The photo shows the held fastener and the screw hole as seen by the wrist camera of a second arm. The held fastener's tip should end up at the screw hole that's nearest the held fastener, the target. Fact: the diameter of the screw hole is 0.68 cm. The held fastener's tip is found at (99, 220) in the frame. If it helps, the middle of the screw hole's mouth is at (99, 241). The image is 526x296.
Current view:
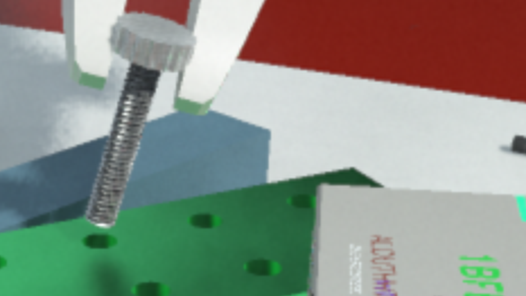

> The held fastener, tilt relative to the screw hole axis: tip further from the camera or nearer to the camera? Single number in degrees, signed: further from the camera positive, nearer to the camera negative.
+2
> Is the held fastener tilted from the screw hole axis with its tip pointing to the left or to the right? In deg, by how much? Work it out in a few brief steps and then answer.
Tip at (99, 220)
30 mm back along its center line: (145, 69)
If it were straight, that would be at (100, 62)
The difference has a component of 44.5 px to the right
At about 5.75 px/mm, that's 44.5 / 5.75 = 7.7 mm
Its tail end leans asin(7.7 / 30) = 15° that way, so its tip points to the left
Final answer: Left, 15°
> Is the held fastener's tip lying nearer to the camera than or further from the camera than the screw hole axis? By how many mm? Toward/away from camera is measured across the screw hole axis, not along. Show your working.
Tip at (99, 220), screw hole at (99, 241)
Gap along the axis ≈ 4.8 mm
Pushed straight in, it lands at (99, 244)
Its miss has a component of 2.9 px nearer to the camera
Scale that way ≈ 2.28 px/mm
Offset = 2.9 / 2.28 = 1.3 mm
Final answer: Nearer, 1.3 mm
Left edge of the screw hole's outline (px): (81, 241)
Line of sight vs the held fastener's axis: 65°
